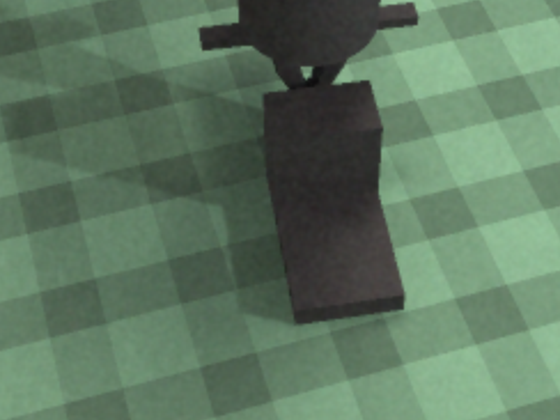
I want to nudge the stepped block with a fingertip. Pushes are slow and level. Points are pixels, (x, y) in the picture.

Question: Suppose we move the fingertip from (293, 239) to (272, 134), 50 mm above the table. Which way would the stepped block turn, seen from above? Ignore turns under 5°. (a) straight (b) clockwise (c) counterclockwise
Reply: b
